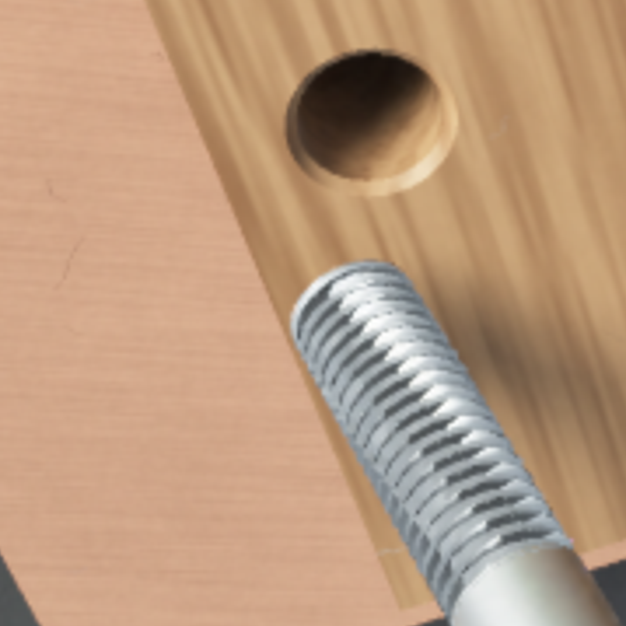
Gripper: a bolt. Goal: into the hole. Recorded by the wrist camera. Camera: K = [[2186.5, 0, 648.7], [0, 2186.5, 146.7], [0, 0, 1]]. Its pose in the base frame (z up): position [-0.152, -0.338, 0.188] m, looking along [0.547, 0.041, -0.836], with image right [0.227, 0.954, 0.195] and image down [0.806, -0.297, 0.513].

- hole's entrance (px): [371, 123]
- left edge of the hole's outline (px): [297, 135]
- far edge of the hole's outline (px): [381, 186]
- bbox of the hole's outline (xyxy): [296, 58, 445, 187]
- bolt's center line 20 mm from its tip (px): [457, 492]
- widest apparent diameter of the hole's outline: 150 px
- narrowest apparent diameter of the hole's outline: 127 px
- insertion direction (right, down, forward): [-0.19, -0.51, 0.84]
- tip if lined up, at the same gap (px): [376, 151]
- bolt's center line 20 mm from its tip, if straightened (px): [373, 476]

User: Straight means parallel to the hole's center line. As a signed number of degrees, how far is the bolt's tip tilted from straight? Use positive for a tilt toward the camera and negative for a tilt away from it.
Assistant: +10.9°

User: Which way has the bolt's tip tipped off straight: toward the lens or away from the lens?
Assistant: Toward the lens, by 10.9°.

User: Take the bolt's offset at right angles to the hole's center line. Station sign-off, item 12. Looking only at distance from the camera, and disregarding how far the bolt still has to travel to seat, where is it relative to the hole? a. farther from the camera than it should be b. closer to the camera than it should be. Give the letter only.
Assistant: a

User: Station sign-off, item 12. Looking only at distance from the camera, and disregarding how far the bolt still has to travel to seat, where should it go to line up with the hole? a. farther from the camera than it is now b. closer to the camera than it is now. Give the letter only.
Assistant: b

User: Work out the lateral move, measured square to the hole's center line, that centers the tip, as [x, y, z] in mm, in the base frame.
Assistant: [-12.3, 5.9, 0.0]

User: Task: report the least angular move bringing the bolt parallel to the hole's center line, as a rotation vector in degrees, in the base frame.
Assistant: [14, -13, 0]

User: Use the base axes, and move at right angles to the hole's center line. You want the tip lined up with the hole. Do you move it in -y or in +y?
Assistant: +y
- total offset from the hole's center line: 14 mm
